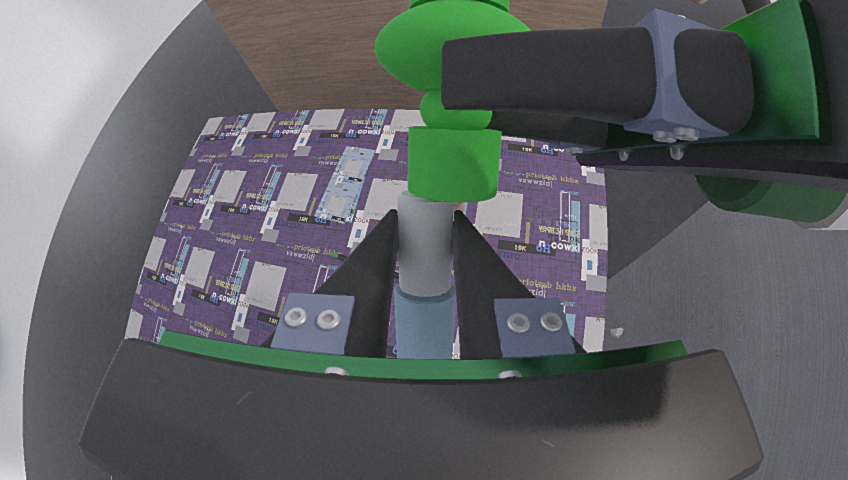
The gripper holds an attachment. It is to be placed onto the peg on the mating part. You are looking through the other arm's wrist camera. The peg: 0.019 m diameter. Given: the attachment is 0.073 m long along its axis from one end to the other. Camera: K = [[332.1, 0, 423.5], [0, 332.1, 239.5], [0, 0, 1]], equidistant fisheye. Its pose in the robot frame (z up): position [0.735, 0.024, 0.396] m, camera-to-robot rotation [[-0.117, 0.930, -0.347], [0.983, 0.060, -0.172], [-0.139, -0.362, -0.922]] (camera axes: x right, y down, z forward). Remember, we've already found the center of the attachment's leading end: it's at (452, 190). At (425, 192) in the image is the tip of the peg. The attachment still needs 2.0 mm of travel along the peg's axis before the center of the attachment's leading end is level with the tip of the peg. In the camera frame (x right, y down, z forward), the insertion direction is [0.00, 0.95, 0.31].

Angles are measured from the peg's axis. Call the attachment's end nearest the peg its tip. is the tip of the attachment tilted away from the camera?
yes

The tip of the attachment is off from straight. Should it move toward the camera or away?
toward

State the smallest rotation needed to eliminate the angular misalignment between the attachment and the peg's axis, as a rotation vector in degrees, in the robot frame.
[1, -4, 2]

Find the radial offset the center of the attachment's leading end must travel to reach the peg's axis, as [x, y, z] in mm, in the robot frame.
[-3.5, -9.6, -4.3]

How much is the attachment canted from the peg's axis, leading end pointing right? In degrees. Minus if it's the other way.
-2

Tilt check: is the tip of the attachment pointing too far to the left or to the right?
left

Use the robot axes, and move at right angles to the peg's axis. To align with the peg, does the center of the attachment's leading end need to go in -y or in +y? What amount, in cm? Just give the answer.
-y, 0.96 cm

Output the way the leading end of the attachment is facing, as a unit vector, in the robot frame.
[0.73, -0.04, -0.68]

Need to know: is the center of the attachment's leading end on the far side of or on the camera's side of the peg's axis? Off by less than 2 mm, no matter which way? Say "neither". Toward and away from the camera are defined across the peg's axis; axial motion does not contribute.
Camera's side

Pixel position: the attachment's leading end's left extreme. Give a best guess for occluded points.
(407, 188)

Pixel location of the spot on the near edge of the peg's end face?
(424, 197)

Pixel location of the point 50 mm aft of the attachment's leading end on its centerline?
(458, 31)

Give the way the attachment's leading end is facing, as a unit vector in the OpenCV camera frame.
[-0.03, 0.93, 0.38]

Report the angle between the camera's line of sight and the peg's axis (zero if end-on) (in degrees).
80°

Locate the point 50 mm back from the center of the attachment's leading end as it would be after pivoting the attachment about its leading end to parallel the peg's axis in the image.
(453, 34)

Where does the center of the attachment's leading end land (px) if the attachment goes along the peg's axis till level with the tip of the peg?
(452, 196)

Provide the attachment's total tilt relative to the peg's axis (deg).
4°
